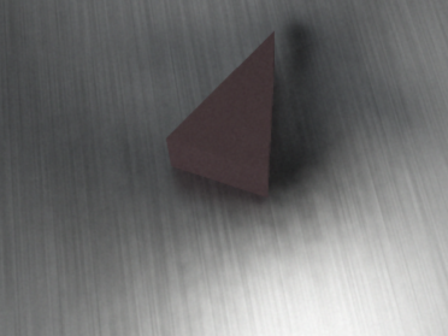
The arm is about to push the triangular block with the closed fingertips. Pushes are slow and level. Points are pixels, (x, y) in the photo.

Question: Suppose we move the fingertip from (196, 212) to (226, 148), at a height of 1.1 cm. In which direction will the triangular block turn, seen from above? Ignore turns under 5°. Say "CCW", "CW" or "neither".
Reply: neither
